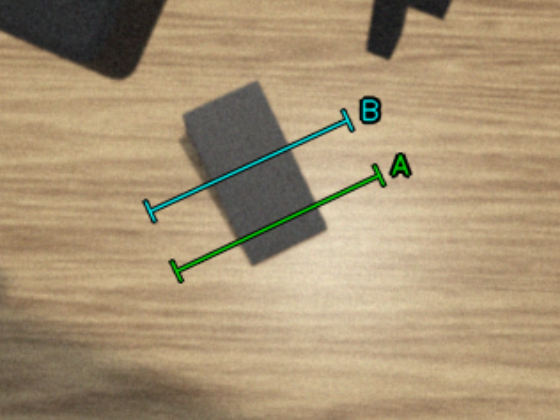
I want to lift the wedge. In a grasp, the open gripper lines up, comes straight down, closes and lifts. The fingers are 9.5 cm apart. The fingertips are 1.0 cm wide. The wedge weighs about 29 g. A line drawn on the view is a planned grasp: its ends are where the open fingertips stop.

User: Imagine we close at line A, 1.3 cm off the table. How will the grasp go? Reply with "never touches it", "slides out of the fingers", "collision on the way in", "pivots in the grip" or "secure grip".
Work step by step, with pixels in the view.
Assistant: Open fingertips: [176, 271] and [379, 175]
Way in: clear.
Between the pads: nothing. They close 0.6 cm short of it.
Answer: never touches it
